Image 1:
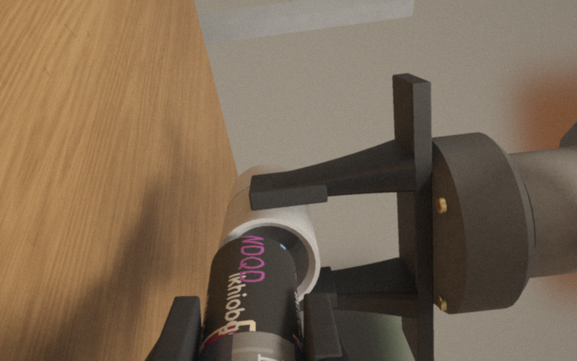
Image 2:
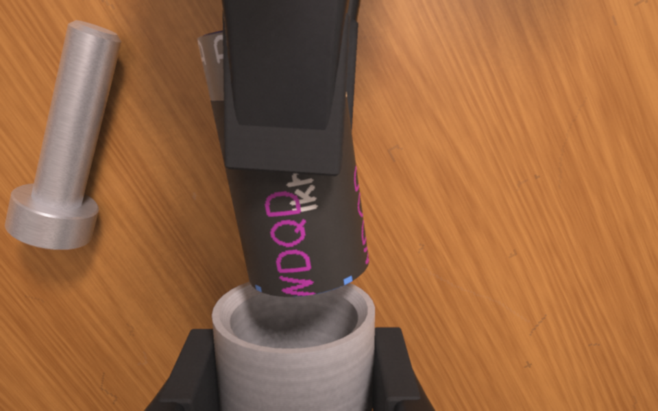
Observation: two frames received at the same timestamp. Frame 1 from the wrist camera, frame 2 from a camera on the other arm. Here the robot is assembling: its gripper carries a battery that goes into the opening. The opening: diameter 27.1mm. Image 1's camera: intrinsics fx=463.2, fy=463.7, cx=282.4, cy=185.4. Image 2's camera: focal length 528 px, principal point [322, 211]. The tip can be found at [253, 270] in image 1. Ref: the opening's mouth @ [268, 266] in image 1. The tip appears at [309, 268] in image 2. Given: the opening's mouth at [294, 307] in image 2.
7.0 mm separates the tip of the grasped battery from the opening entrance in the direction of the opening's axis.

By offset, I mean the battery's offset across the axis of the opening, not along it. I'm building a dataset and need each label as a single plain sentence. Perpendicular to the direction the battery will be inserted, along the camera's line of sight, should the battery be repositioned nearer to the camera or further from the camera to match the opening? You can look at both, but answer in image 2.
It should be repositioned nearer to the camera.

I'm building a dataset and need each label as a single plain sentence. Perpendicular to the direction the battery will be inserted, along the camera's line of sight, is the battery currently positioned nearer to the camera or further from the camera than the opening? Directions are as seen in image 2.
It is positioned further from the camera.

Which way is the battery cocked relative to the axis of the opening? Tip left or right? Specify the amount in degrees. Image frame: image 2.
8 deg right

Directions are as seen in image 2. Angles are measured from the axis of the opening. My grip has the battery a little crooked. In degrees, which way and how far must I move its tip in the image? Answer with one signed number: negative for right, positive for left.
8°
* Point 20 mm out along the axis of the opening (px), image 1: [268, 301]
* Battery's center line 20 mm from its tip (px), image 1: [252, 316]
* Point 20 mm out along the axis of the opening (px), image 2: [291, 218]
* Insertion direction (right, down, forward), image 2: [0.01, 0.95, 0.31]
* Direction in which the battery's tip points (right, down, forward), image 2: [0.15, 0.94, 0.31]
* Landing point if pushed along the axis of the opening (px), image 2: [309, 298]
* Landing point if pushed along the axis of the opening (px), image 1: [253, 259]

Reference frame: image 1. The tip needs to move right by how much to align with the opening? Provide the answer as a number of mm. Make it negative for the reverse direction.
4.7
